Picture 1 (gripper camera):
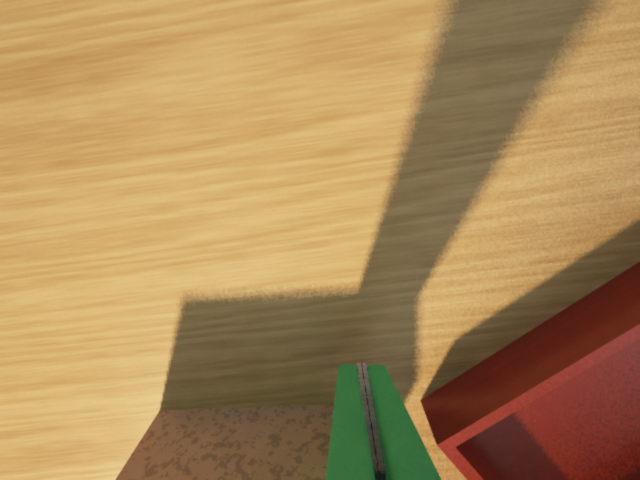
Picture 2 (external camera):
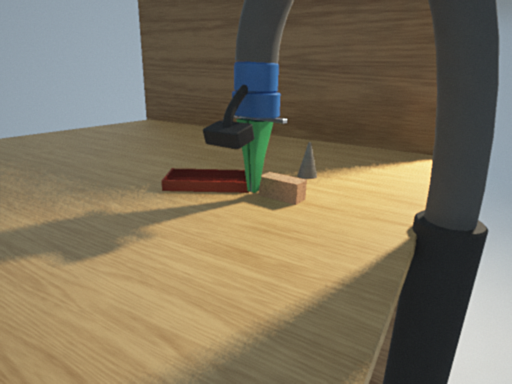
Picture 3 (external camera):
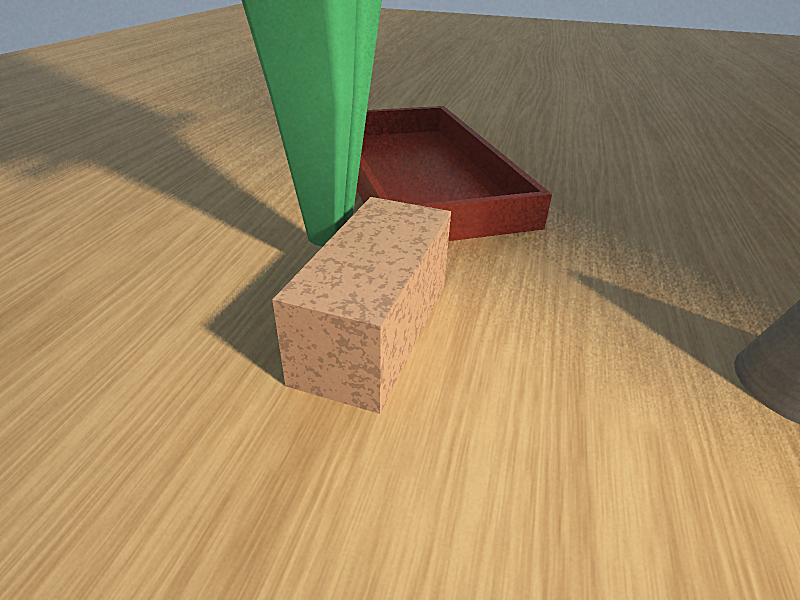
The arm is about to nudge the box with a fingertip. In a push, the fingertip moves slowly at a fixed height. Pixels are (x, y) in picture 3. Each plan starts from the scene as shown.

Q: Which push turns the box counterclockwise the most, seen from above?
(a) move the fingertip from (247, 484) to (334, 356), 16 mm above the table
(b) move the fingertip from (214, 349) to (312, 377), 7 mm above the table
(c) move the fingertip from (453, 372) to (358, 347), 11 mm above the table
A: (b)

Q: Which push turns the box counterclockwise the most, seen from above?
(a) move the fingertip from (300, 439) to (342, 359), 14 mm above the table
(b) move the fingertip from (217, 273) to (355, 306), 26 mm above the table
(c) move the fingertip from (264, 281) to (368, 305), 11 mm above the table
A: (b)

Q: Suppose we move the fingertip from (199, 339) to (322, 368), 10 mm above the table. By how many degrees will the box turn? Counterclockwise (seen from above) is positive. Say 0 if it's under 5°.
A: 25
